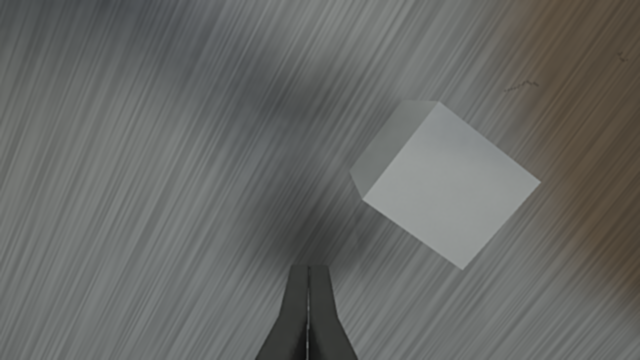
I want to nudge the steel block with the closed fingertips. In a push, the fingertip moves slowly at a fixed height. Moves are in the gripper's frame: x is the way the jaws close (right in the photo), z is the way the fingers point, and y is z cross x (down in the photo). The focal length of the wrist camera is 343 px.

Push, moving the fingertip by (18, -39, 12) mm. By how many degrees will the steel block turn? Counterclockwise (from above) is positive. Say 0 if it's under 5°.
-37

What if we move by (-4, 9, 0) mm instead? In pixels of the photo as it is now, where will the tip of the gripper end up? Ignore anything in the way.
(297, 309)
